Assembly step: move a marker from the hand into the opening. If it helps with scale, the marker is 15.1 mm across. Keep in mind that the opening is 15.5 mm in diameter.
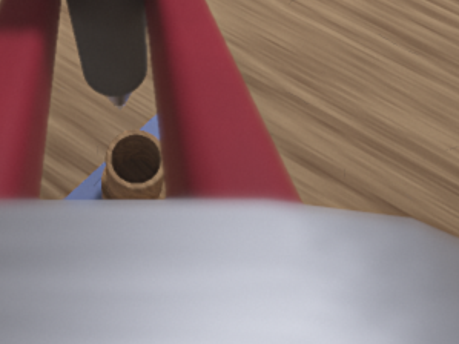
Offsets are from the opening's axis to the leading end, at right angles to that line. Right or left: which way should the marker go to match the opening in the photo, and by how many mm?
Right, 5 mm

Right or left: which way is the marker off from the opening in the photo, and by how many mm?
Left, 5 mm

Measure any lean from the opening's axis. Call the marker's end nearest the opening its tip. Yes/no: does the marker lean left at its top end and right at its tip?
yes

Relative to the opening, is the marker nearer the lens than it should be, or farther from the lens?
Farther
